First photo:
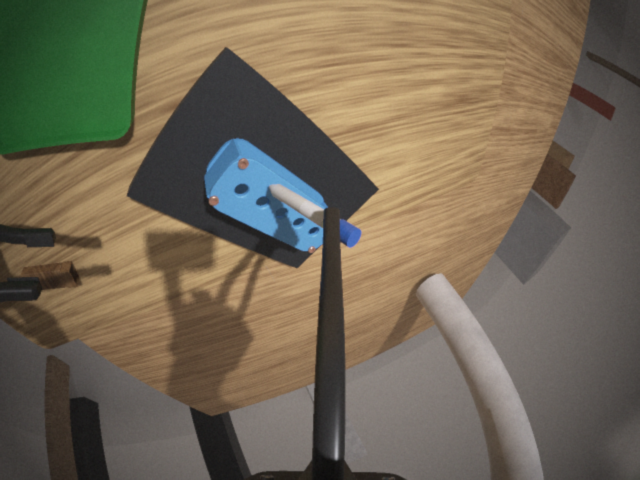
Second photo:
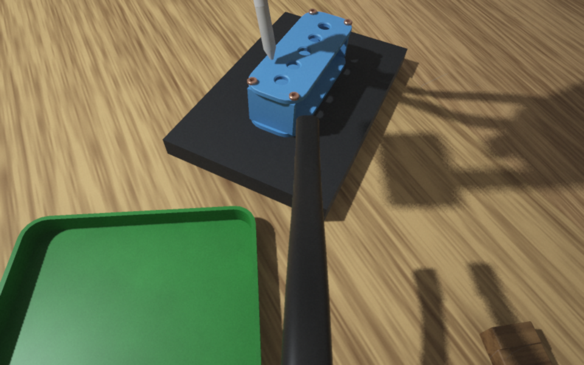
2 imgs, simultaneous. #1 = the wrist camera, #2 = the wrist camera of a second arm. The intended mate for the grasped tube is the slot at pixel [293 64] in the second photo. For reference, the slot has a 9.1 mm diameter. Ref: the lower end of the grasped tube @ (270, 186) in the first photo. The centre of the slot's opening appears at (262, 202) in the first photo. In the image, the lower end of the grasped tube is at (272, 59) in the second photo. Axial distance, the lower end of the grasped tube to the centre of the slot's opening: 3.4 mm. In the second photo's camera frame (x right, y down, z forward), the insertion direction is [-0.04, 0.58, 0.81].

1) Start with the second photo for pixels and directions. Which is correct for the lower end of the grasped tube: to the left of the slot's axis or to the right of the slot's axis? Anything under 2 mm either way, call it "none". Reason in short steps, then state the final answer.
Tip at (272, 59), slot at (293, 64)
Gap along the axis ≈ 3.4 mm
Pushed straight in, it lands at (272, 63)
Its miss has a component of 21.8 px to the left
Scale that way ≈ 1.48 px/mm
Offset = 21.8 / 1.48 = 14.7 mm
Answer: Left
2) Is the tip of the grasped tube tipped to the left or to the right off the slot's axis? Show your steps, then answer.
Tip at (272, 59)
30 mm back along its center line: (262, 11)
If it were straight, that would be at (271, 16)
The difference has a component of 9.9 px to the left
At about 1.64 px/mm, that's 9.9 / 1.64 = 6.0 mm
Its tail end leans asin(6.0 / 30) = 12° that way, so its tip points to the right
Answer: Right
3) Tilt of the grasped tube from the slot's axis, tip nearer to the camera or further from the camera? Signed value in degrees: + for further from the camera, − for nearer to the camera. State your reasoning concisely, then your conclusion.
If it were straight, the grasped tube would be seen about 55° from end-on
It's seen about 72° from end-on
Its tail end leans 72 - 55 = 17° further from the camera, so its tip points nearer to the camera
Answer: -17
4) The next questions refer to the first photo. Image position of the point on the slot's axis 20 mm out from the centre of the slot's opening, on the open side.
(271, 221)
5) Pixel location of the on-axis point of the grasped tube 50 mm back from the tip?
(326, 221)
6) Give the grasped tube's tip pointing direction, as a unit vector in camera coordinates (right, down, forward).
[-0.68, -0.47, 0.56]
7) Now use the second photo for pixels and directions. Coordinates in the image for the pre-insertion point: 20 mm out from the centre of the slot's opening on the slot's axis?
(295, 37)
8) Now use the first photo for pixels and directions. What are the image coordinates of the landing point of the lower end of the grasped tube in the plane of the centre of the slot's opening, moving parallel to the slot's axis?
(268, 183)
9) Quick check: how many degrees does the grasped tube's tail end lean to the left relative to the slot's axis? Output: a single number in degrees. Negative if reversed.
-20
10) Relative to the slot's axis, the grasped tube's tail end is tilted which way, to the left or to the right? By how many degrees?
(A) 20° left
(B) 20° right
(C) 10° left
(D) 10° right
B
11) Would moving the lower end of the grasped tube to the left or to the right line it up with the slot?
Left
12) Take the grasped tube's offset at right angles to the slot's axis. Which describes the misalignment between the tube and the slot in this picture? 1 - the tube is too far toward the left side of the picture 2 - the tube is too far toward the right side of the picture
2
